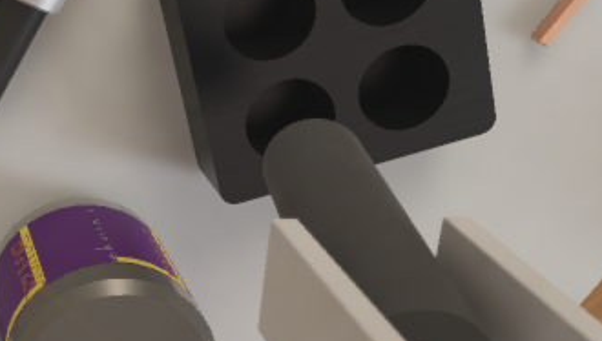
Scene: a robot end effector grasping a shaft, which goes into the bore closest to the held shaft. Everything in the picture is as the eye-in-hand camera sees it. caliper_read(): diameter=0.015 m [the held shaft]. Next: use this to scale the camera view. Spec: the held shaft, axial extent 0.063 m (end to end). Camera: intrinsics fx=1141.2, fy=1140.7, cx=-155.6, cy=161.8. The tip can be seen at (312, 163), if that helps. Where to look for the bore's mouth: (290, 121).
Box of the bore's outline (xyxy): [245, 78, 335, 162]
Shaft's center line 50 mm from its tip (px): (390, 314)
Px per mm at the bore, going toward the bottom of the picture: 5.3
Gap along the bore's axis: 26.9 mm
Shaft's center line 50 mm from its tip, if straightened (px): (474, 320)
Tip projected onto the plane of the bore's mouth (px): (256, 109)

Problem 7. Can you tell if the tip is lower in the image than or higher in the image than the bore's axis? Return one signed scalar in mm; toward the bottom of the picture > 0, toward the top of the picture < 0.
-2.2

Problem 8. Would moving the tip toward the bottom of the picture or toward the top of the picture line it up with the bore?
Down

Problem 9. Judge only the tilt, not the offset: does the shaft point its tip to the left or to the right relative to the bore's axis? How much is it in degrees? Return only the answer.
Right, 11°

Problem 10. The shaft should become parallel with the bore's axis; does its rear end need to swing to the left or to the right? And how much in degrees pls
Right, 11°
